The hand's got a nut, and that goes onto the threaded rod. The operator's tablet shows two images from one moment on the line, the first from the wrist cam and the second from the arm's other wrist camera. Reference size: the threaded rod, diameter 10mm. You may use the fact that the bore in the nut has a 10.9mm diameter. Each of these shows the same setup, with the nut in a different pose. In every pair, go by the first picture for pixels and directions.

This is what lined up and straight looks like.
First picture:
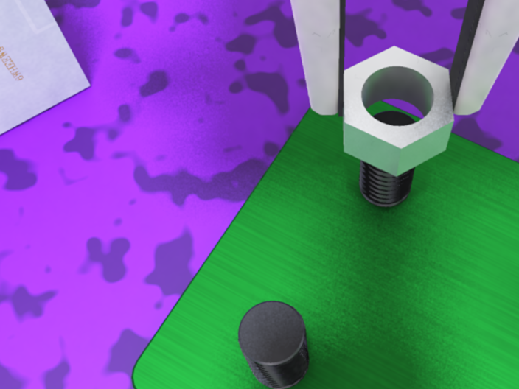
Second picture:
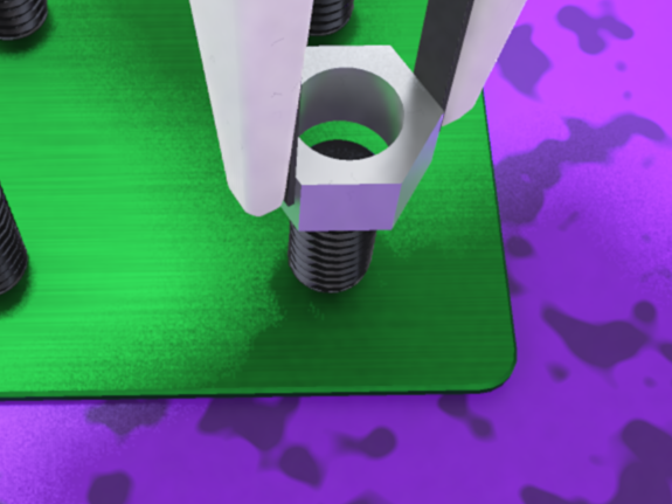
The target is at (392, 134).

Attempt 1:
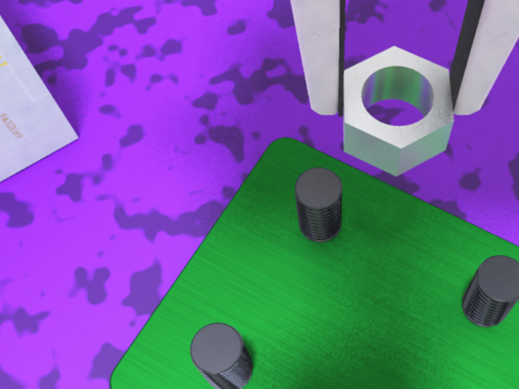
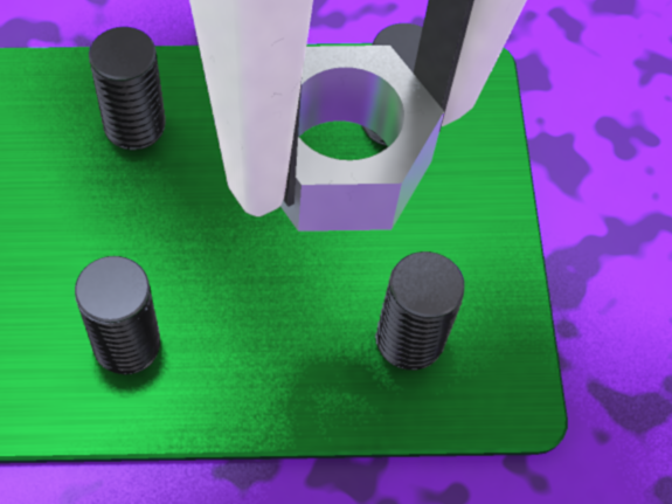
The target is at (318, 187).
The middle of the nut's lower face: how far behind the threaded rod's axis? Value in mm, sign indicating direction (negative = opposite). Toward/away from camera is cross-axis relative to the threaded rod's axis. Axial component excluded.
-4

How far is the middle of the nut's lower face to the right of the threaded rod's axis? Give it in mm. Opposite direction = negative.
13

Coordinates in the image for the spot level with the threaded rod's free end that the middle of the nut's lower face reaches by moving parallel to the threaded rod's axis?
(381, 208)

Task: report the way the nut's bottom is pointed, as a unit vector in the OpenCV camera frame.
[0.00, 0.41, 0.91]

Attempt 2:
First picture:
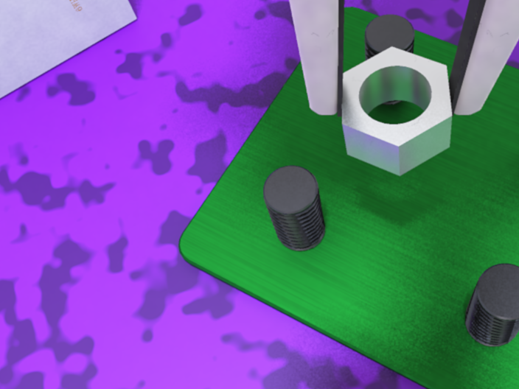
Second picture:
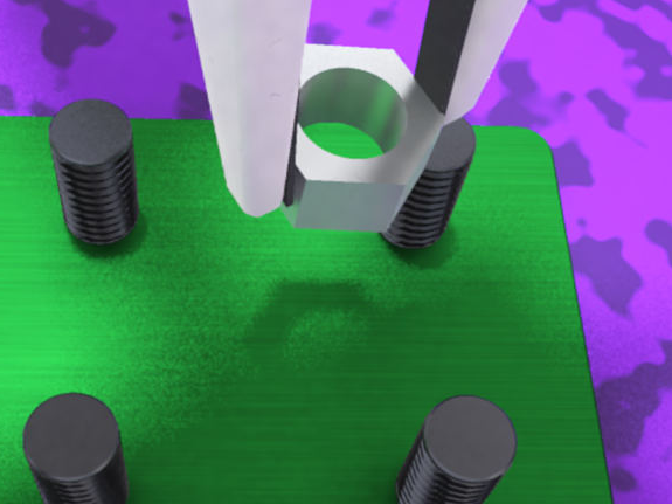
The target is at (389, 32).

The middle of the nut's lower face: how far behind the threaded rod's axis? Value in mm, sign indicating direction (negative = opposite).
-29

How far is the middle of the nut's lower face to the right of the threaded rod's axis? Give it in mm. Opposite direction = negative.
2

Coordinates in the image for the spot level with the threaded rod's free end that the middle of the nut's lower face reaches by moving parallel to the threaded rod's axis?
(395, 162)

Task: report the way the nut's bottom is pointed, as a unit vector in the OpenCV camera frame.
[0.11, 0.44, 0.89]

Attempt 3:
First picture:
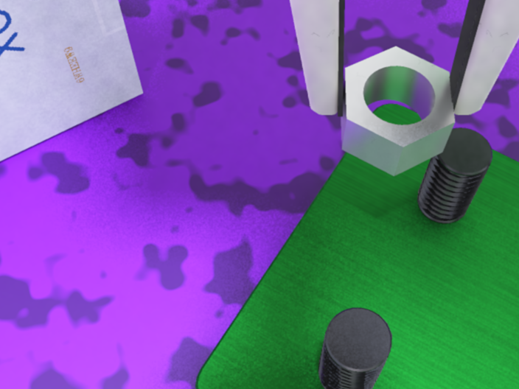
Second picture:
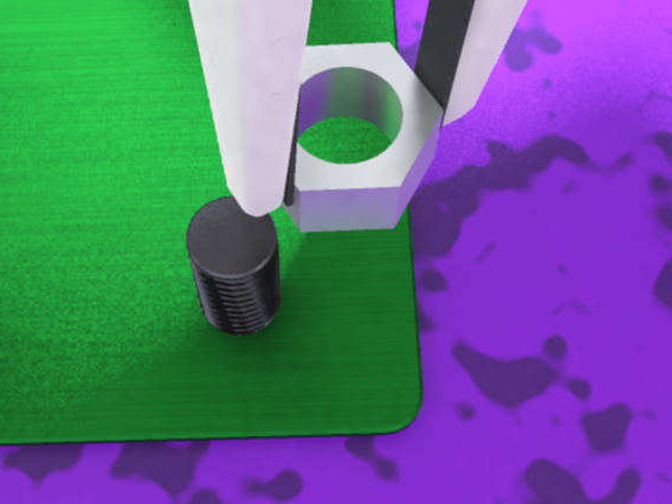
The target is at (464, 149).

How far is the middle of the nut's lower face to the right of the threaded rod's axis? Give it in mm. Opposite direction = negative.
-13

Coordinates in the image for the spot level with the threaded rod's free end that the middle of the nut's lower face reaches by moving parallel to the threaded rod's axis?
(386, 143)

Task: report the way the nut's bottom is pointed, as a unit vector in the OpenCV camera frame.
[-0.08, 0.43, 0.90]

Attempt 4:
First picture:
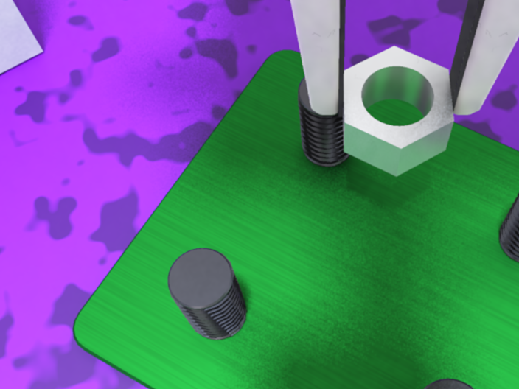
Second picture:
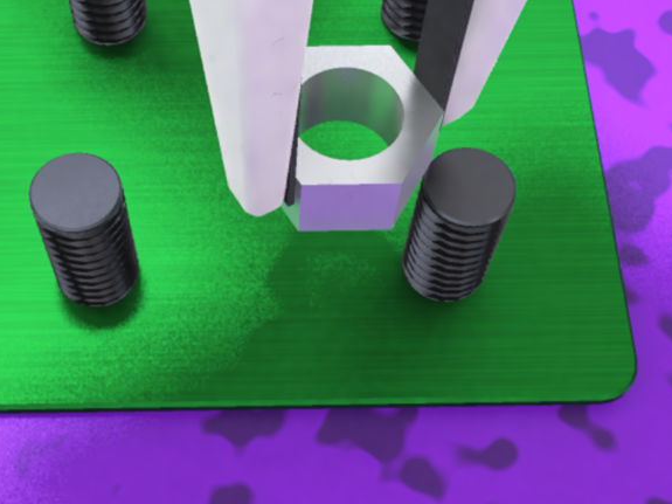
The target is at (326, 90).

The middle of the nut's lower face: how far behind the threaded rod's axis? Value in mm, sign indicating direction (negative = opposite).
-7

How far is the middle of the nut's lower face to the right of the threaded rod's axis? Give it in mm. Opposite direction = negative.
11

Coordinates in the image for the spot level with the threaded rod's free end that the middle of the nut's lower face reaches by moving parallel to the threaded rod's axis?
(392, 131)

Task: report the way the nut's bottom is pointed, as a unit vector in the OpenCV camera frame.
[0.00, 0.41, 0.91]
